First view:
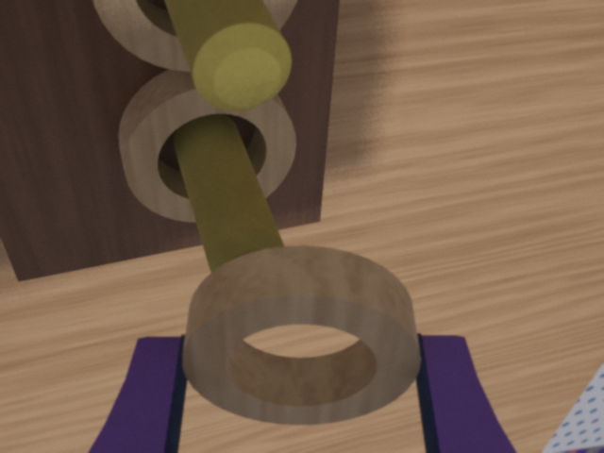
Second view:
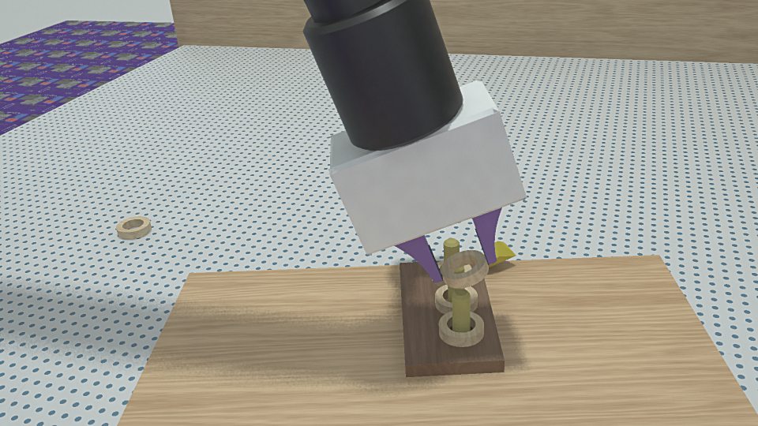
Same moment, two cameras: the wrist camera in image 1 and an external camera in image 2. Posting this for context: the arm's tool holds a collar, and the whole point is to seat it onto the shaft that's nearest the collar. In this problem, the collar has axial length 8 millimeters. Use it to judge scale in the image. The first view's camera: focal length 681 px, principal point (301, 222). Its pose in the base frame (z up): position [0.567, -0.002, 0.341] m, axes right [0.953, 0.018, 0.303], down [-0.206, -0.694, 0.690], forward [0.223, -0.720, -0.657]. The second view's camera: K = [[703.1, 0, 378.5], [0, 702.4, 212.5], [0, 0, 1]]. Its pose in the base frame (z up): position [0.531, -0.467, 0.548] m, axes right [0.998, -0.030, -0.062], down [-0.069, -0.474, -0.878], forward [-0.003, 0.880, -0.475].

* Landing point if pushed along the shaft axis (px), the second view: (466, 289)
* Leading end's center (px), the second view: (466, 273)
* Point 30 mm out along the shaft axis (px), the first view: (312, 445)
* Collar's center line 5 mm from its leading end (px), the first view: (301, 349)
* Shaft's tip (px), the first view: (250, 267)
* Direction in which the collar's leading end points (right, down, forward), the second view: [0.36, 0.82, 0.45]
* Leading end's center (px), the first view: (301, 318)
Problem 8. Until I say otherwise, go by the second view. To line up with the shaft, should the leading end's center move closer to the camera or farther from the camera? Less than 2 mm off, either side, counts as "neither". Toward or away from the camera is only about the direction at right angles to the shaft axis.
Closer
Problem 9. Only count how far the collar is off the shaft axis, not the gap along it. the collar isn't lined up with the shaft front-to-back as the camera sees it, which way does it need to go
forward, toward the camera
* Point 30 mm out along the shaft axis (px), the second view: (460, 254)
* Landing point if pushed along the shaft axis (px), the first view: (275, 251)
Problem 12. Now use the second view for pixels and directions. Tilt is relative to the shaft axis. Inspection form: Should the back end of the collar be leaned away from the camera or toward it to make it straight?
The back end should be leaned 2° away from the camera.
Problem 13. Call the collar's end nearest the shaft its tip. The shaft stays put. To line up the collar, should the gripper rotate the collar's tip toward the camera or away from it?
Rotate the tip 2° toward the camera.
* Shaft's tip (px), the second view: (461, 292)
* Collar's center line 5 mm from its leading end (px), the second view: (464, 267)
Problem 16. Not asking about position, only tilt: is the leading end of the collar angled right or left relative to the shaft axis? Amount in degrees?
17° right
